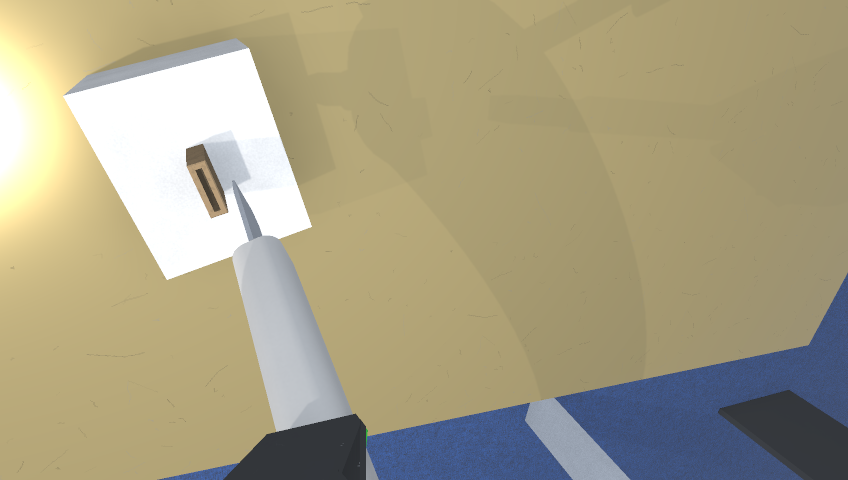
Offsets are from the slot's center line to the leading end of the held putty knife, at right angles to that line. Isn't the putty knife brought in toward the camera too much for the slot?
Yes
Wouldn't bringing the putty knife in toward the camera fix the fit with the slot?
No
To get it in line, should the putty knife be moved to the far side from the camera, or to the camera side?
To the far side from the camera, 2.3 mm.
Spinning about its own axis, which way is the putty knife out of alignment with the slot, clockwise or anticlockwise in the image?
It's out anticlockwise.
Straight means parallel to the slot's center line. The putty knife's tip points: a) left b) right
a
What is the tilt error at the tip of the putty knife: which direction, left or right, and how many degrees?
Left, 2°
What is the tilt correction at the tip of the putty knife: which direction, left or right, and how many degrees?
Right, 2°
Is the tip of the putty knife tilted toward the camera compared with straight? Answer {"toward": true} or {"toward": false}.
{"toward": true}
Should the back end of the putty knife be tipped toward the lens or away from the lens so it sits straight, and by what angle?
Toward the lens, 12°
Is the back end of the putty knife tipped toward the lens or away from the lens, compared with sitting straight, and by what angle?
Away from the lens, 12°
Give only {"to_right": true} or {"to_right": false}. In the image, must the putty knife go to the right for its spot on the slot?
{"to_right": false}
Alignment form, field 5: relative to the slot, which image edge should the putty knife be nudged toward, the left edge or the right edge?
Left edge
